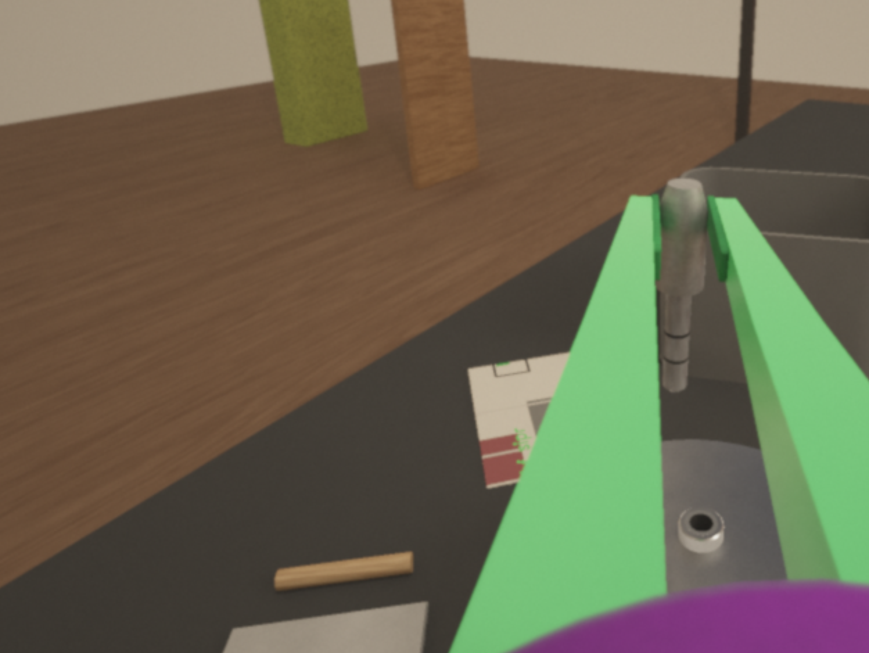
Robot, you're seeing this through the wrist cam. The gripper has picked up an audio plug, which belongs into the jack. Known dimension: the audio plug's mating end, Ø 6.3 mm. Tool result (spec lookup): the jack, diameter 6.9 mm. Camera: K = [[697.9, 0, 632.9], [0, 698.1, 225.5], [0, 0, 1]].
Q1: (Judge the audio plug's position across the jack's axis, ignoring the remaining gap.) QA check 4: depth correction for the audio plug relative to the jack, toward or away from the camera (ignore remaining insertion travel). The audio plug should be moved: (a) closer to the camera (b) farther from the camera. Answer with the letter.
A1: a
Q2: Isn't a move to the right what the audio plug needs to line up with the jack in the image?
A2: Yes
